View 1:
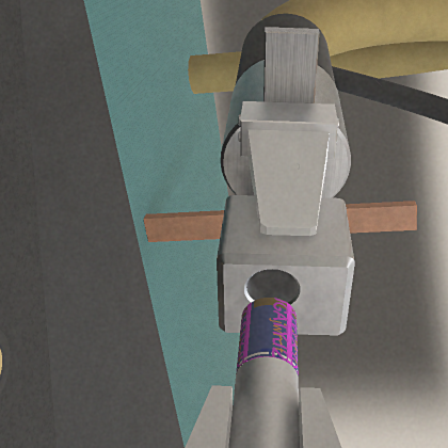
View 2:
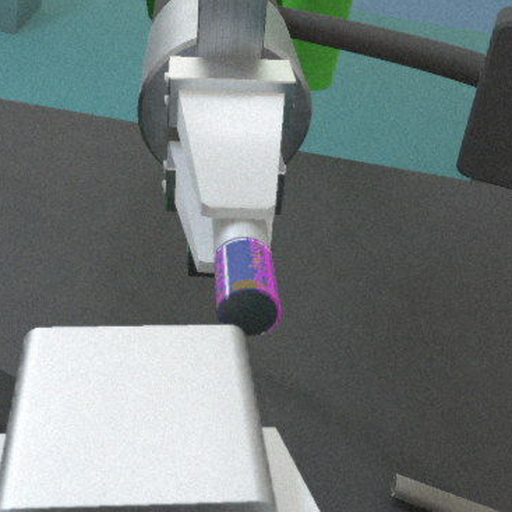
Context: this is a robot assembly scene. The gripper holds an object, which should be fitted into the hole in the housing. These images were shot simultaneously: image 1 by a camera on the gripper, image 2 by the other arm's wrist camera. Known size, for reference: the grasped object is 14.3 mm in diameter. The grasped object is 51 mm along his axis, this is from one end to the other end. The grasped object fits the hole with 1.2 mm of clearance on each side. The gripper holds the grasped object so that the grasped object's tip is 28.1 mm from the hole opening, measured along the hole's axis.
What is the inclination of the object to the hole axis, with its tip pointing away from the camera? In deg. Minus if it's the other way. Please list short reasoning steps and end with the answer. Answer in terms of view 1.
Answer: Tip at (269, 317)
30 mm back along its center line: (265, 426)
If it were straight, that would be at (265, 432)
The difference has a component of 5.8 px towards the camera
At about 2.8 px/mm, that's 5.8 / 2.8 = 2.1 mm
Its back end leans asin(2.1 / 30) = 4° that way, so its tip points away from the camera
So: 4
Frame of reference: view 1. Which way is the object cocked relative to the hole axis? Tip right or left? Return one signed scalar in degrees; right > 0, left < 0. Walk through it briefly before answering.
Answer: Tip at (269, 317)
30 mm back along its center line: (265, 426)
If it were straight, that would be at (265, 432)
The difference has a component of 0.6 px left
At about 4.78 px/mm, that's 0.6 / 4.78 = 0.1 mm
Its back end leans asin(0.1 / 30) = 0° that way
So: 0
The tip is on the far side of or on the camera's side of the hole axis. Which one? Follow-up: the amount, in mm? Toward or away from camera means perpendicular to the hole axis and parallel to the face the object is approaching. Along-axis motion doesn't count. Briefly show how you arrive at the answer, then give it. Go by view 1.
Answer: View 1: tip at (269, 317), hole at (272, 289)
View 2: tip at (248, 314), hole at (163, 423)
Let g be the gap along the axis, d the offset away from view 1's camera, and s the offset to the right in view 1
s ≈ -0.7 mm
In view 1 it looks 6.8 mm out along the axis: 0.73 g + 0.68 d = 6.8
In view 2 it looks 20.0 mm across the axis (right is positive): -1.0 d + 0.05 s = 20.0
Solving: g = 28.0 mm, d = -20.0 mm
So: Camera's side, 20.0 mm
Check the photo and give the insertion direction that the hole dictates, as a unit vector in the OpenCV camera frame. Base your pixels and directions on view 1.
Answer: [0.00, -0.49, 0.87]
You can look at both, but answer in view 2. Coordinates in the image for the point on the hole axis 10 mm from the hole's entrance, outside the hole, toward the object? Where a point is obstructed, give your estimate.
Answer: (161, 379)
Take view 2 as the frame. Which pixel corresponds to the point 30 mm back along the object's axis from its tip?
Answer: (239, 231)
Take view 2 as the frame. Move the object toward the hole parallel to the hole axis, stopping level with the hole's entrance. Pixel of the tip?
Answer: (271, 423)
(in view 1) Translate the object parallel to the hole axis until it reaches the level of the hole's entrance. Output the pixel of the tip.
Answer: (271, 242)
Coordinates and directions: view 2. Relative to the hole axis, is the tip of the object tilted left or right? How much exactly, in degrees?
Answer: Left, 4°
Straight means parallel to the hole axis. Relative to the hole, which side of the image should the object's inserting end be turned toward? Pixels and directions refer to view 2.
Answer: Right
